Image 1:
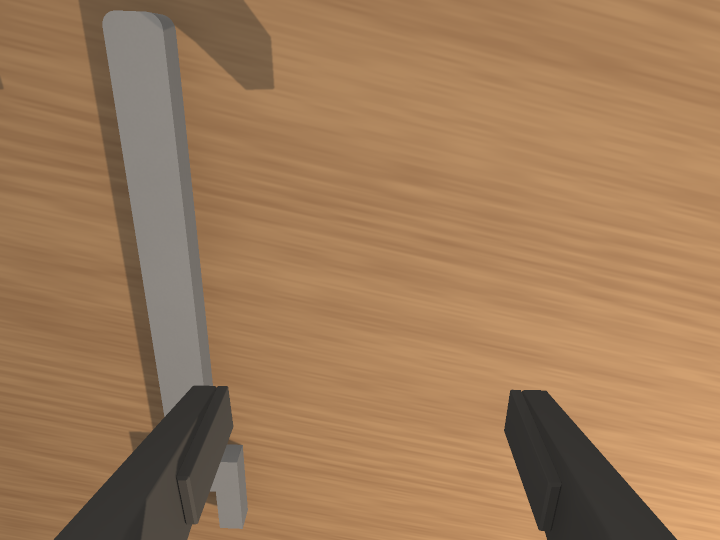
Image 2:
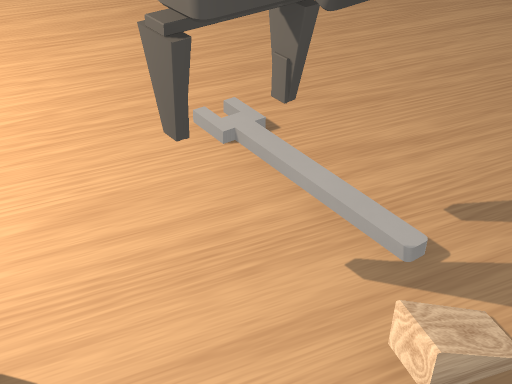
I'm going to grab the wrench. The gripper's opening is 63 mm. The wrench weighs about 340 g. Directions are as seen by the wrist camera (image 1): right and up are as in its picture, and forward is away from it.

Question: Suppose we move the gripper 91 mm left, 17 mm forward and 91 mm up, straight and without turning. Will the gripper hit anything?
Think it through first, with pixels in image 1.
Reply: Path of the gripper's tip: [368, 407] to [21, 43]
Height above the table: 77 mm to 26 mm
Nothing is in the way.
Answer: No
